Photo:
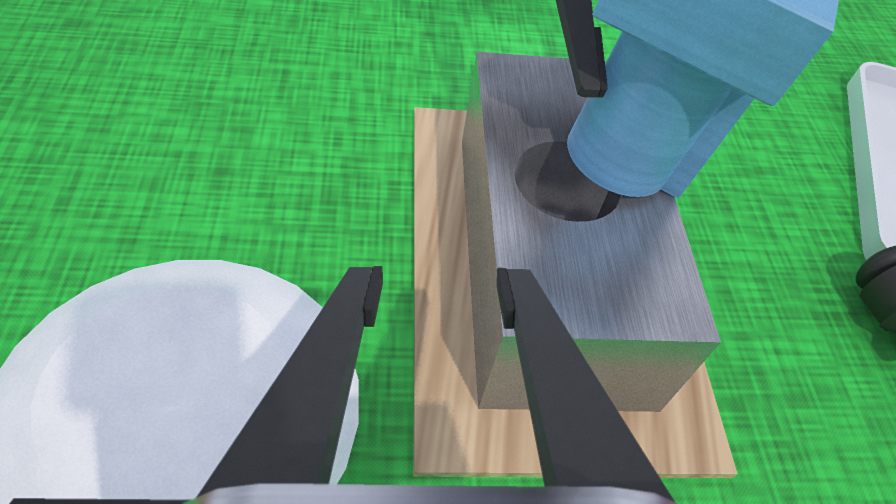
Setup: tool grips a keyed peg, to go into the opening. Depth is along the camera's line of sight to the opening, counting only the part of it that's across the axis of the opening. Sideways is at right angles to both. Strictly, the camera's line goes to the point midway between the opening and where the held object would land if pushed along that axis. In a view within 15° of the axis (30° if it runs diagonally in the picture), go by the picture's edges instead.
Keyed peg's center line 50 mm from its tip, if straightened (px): (673, 26)
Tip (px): (617, 156)
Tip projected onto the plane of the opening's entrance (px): (614, 163)

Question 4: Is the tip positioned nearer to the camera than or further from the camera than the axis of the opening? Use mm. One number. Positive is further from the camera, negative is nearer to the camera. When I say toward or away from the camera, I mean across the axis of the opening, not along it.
15.1

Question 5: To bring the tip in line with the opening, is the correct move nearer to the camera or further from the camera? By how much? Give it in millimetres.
Nearer, 15.1 mm
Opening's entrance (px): (568, 179)

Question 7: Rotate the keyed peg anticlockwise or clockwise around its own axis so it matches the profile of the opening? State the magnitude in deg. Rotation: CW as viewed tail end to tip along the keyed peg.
Anticlockwise, 29°

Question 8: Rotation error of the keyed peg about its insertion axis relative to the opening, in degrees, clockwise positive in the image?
+29
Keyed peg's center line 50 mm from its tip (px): (695, 28)
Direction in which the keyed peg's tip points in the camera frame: [-0.24, 0.60, 0.76]

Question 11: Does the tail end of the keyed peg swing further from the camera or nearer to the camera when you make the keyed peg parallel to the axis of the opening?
Nearer

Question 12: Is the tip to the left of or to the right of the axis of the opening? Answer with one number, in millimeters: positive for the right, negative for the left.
12.2
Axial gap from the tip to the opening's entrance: 3.2 mm
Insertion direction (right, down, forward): [-0.11, 0.60, 0.79]
